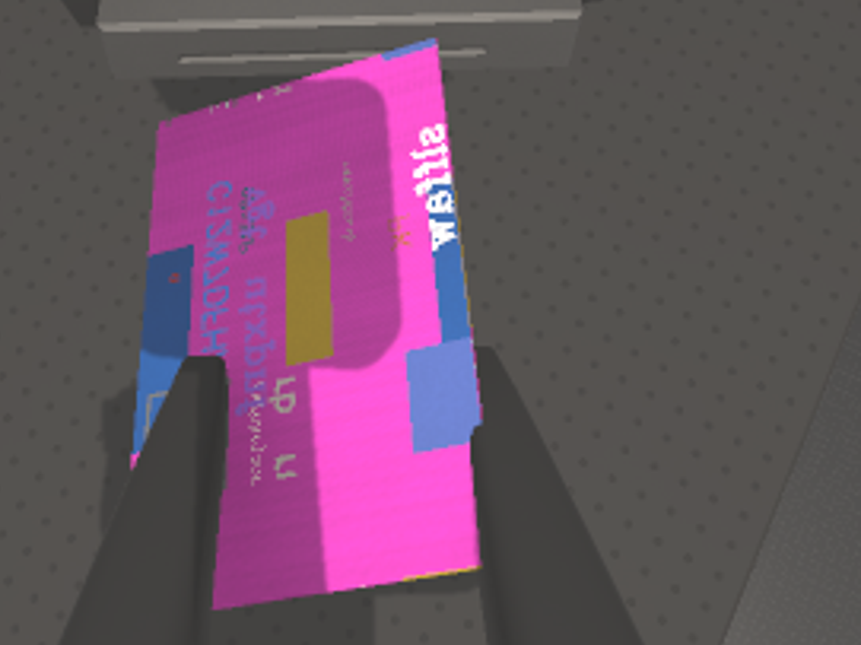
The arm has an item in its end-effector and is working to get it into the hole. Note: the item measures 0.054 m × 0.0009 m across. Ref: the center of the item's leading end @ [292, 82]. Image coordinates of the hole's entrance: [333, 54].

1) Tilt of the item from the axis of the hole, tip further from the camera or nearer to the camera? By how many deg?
Further, 2 degrees
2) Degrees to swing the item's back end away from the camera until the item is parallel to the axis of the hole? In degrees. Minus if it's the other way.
2
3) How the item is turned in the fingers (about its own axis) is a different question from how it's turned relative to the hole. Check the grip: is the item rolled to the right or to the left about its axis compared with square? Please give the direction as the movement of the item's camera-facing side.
Left
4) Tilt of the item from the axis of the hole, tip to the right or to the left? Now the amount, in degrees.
0 degrees
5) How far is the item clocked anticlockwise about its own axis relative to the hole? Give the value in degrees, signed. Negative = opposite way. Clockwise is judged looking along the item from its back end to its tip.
23
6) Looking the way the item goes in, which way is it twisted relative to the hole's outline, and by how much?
Counterclockwise, 23°
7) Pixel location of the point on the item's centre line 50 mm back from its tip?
[295, 341]
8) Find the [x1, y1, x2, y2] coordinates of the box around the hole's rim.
[186, 47, 479, 60]
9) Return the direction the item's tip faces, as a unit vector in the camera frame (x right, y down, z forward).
[-0.04, -0.80, 0.59]
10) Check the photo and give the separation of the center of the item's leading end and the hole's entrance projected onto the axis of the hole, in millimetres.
6 mm
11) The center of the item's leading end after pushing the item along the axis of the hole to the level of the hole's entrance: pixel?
[292, 56]
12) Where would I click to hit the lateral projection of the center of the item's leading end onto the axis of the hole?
[334, 79]
